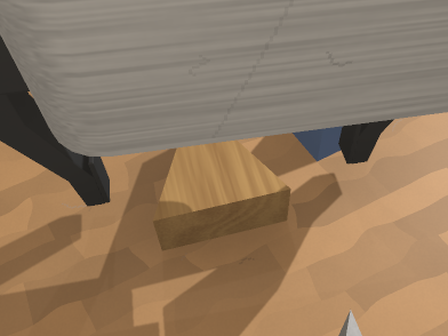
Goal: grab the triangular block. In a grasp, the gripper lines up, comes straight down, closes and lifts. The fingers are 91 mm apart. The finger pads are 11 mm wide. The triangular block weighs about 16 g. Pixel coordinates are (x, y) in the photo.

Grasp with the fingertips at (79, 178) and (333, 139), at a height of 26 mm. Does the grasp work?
No.
